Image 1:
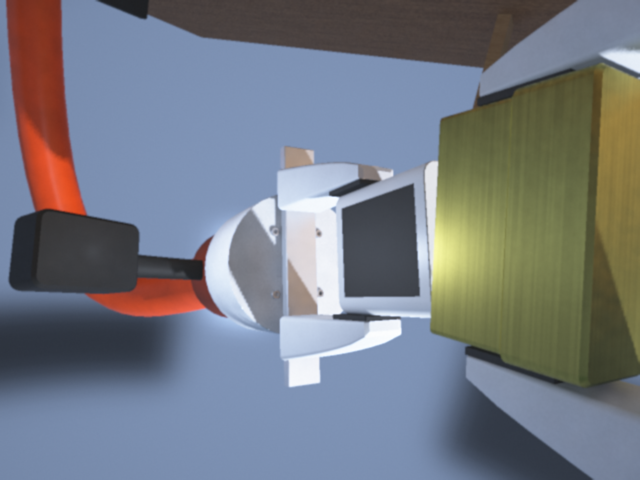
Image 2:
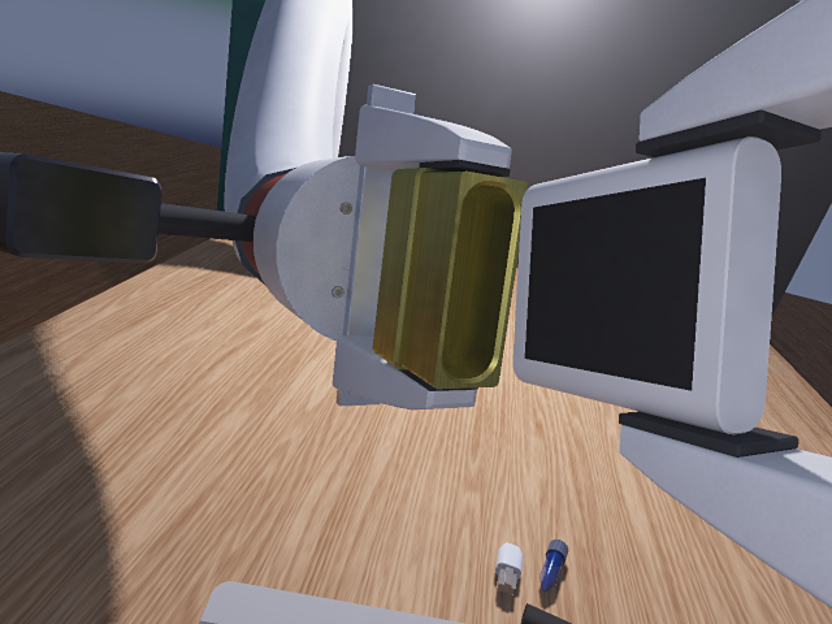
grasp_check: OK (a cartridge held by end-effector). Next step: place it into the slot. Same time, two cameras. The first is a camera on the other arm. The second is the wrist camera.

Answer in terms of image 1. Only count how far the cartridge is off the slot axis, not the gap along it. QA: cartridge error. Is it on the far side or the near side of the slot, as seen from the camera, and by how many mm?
Far side, 7.5 mm
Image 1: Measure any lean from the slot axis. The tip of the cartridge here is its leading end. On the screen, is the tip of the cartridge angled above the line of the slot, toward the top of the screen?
Yes
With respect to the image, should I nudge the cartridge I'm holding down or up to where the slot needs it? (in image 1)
up
